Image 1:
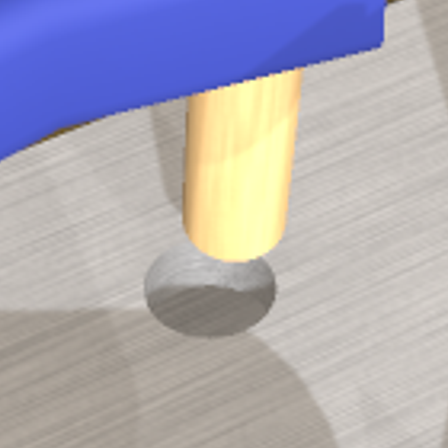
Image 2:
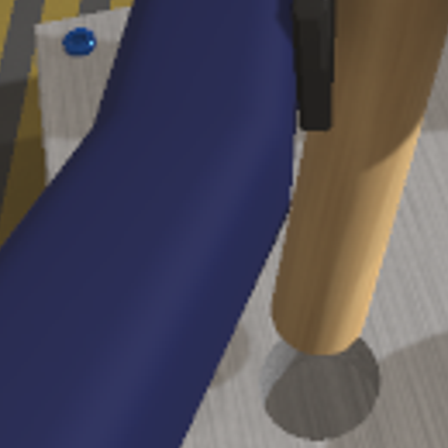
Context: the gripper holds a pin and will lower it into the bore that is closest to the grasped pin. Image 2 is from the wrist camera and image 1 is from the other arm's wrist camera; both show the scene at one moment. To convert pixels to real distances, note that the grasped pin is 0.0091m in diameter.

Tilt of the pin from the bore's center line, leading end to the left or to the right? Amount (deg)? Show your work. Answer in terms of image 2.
Leading end at (318, 310)
30 mm back along its center line: (368, 106)
If it were straight, that would be at (306, 101)
The difference has a component of 61.3 px to the right
At about 12.37 px/mm, that's 61.3 / 12.37 = 5.0 mm
Its top leans asin(5.0 / 30) = 10° that way, so its leading end points to the left
Answer: 10° left
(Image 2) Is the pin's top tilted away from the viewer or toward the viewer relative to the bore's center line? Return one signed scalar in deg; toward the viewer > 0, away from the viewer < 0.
+1
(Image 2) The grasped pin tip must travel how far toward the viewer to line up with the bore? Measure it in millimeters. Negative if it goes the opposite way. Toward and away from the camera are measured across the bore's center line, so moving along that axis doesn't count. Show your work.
Image 2: leading end at (318, 310), bore at (319, 380)
Image 1: leading end at (234, 217), bore at (210, 287)
Let g be the gap along the axis, d the offset away from image 2's camera, and s the offset to the right in image 2
s ≈ 0.2 mm
In image 2 it looks 6.1 mm out along the axis: 0.49 g + 0.87 d = 6.1
In image 1 it looks 2.1 mm across the axis (right is positive): 0.94 d + 0.33 s = 2.1
Solving: g = 8.6 mm, d = 2.2 mm
Answer: +2.2
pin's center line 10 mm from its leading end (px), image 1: (239, 150)
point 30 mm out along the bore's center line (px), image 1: (209, 39)
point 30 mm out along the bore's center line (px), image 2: (309, 190)
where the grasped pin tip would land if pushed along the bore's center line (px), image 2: (320, 359)
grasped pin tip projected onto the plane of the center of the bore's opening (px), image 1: (233, 283)
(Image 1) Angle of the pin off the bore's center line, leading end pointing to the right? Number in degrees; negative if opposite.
-2
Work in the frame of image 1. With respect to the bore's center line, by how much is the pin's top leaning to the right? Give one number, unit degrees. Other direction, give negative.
+2
